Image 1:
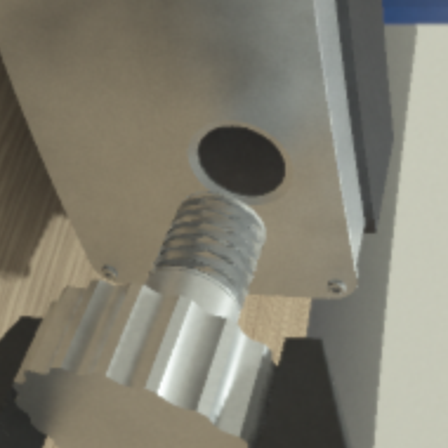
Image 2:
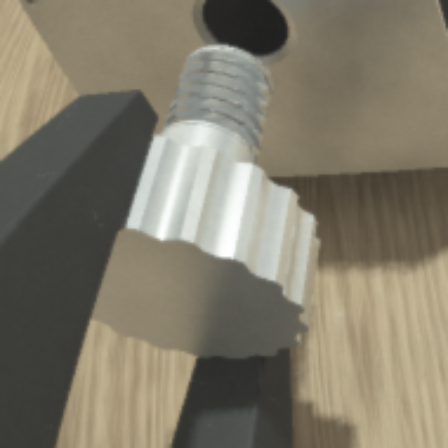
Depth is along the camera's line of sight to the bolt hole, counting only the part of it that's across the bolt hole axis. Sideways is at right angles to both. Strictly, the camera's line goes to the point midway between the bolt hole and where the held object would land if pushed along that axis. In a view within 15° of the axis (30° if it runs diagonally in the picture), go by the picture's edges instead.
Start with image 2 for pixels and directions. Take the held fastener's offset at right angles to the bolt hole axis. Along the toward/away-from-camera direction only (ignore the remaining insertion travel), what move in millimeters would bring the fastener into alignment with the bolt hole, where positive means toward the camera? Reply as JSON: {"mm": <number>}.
{"mm": -1}
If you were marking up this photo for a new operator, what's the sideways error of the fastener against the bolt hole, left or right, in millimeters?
Right, 1 mm
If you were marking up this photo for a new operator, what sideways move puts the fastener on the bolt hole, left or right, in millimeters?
Left, 1 mm
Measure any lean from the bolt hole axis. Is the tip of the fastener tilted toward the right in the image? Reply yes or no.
no
